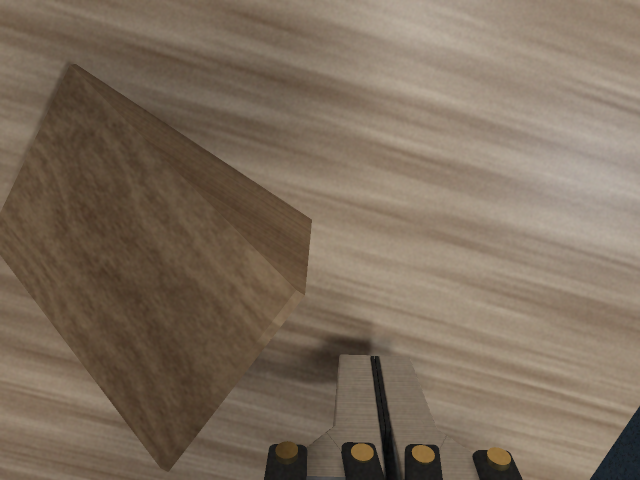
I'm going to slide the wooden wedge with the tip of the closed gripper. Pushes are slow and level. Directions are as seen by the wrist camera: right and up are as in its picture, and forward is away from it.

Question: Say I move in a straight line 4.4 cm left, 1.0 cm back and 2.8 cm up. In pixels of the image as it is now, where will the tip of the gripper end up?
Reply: (206, 297)

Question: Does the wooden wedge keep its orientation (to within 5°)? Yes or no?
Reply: Yes

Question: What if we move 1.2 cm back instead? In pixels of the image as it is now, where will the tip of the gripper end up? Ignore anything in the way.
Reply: (377, 405)
